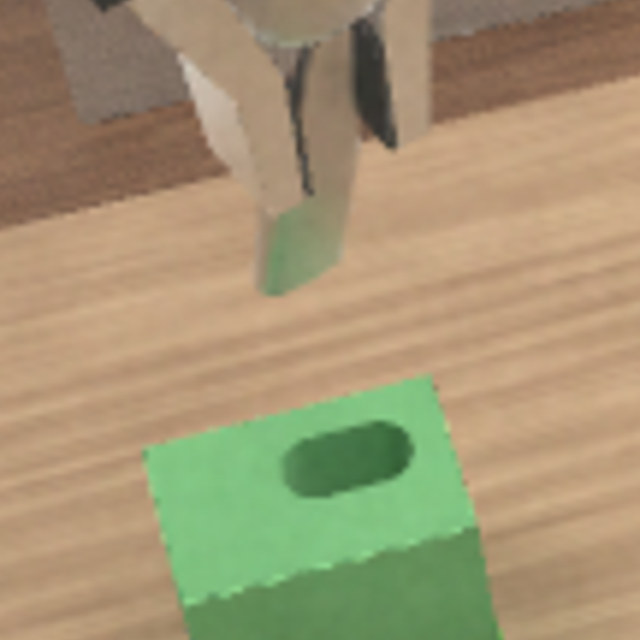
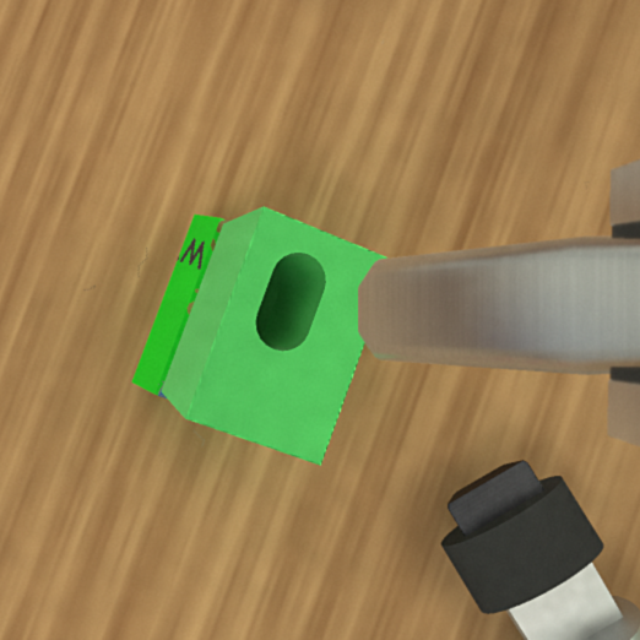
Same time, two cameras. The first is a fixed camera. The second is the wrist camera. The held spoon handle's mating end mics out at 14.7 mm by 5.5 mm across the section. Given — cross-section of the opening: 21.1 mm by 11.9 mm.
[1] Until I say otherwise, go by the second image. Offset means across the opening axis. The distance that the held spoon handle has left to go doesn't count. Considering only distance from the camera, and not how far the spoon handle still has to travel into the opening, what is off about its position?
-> It is too close to the camera

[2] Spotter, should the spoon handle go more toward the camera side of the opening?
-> No

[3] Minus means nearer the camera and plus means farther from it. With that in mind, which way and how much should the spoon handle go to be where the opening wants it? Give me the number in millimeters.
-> +1.8 mm

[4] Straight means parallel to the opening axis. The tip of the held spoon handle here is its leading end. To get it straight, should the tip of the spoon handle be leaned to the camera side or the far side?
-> Lean it 16° to the far side.

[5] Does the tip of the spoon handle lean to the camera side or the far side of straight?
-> It leans to the camera side, by 16°.

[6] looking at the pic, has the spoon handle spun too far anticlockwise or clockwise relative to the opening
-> anticlockwise

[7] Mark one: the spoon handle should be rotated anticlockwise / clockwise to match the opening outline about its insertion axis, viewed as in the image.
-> clockwise

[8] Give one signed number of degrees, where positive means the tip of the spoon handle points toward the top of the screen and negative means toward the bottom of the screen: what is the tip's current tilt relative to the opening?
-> -3

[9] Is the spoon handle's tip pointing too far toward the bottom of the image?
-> Yes

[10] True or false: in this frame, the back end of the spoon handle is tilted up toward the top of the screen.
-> True

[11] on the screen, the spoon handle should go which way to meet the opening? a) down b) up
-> b
